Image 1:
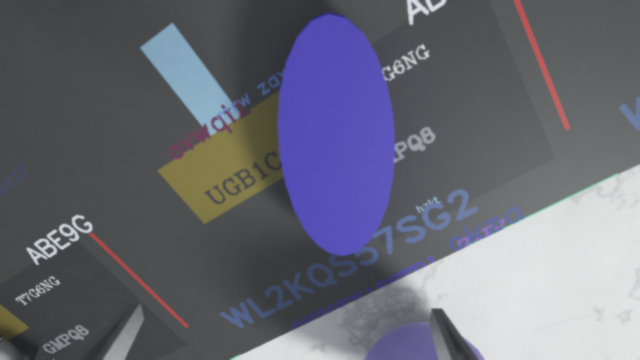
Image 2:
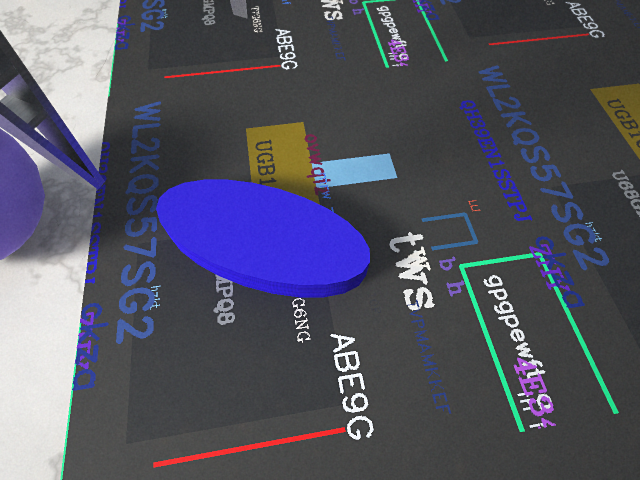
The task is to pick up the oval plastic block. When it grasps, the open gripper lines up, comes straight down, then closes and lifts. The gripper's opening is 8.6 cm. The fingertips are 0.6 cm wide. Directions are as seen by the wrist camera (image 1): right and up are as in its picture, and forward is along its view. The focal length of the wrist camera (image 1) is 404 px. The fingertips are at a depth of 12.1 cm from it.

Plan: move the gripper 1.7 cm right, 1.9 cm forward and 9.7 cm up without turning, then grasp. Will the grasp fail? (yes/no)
yes
